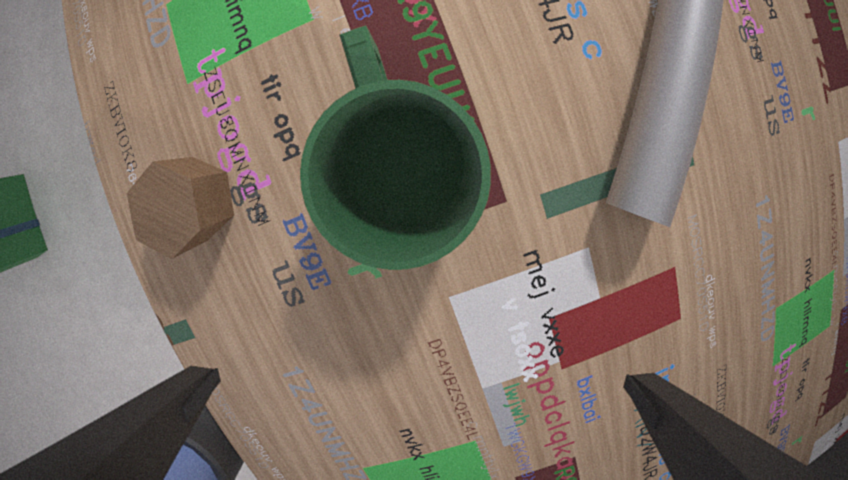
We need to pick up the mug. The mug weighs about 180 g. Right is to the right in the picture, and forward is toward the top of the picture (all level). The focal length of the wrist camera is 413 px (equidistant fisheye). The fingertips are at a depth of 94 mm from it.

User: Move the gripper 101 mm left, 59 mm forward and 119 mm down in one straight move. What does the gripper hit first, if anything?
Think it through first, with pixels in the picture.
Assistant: Path of the gripper's tip: (421, 389) to (229, 144)
Height above the table: 154 mm to 36 mm
After 155 mm, a finger hits the mug at (318, 131).
Answer: The mug
